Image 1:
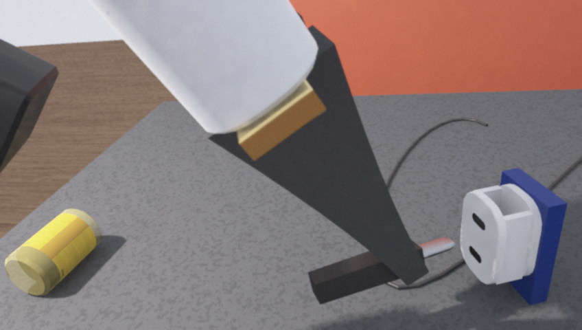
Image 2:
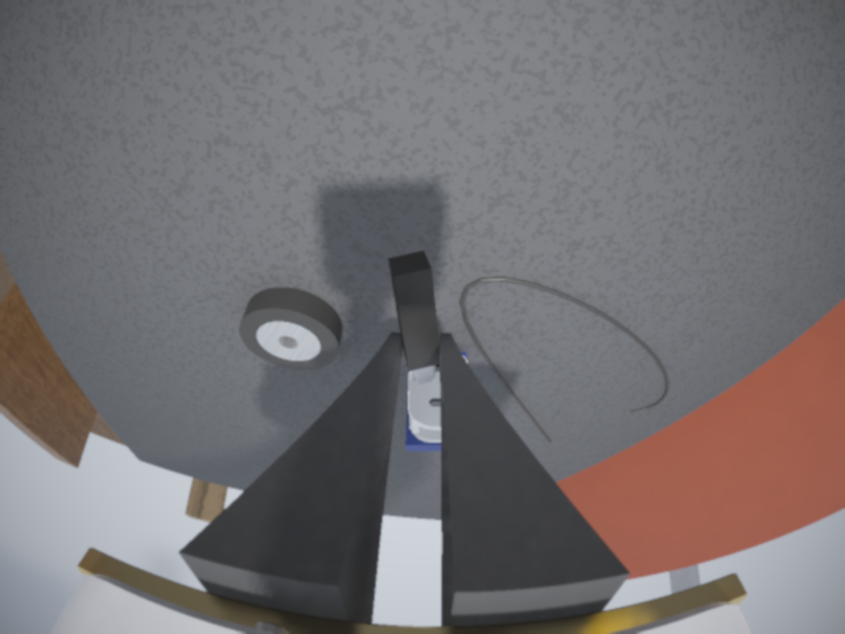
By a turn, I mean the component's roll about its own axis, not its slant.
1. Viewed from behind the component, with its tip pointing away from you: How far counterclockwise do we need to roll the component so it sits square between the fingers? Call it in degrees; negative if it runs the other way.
-15
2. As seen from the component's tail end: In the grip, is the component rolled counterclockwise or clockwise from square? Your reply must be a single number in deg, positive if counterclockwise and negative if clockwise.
15
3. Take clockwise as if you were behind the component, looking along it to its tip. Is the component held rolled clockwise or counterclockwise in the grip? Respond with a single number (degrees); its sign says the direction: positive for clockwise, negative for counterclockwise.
-15
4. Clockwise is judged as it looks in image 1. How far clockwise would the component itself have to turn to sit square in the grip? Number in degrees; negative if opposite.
15
